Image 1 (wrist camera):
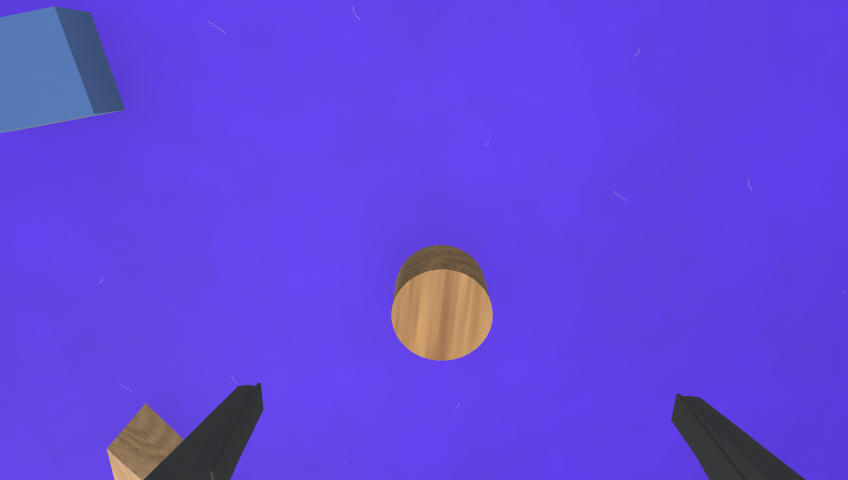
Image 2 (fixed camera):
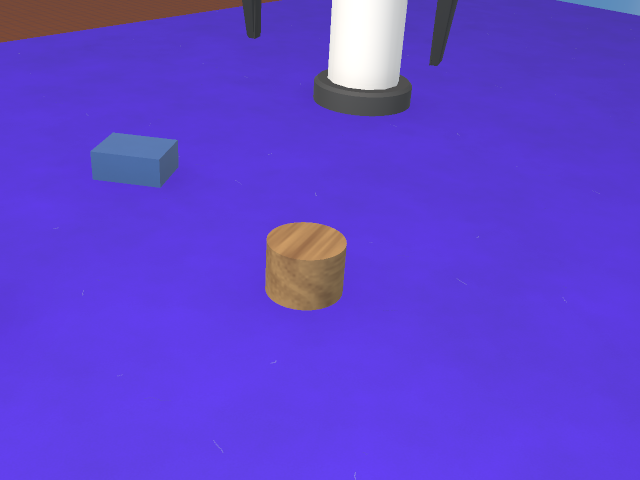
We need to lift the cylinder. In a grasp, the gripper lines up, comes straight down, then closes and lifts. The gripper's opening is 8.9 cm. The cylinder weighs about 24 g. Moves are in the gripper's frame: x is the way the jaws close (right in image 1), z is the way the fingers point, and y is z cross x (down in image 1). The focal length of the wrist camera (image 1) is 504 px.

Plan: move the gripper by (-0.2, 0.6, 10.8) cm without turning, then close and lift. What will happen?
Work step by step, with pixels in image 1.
Open fingertips: (339, 252) and (550, 257)
Their height above the table: 1.4 cm
Way in: clear.
The fingers overlap it by 1.5 cm from their tips.
They meet a corner or a slope.
That's too steep for friction to hold.
Answer: It slips out as the fingers close.

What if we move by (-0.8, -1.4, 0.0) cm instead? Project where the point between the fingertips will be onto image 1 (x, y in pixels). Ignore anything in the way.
(430, 345)

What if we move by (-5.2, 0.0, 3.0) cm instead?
(269, 329)

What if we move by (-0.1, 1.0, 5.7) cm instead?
(450, 319)

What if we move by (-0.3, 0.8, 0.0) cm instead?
(450, 431)

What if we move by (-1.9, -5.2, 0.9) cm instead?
(381, 150)

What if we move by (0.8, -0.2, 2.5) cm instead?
(491, 335)

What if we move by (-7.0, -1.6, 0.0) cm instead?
(134, 329)
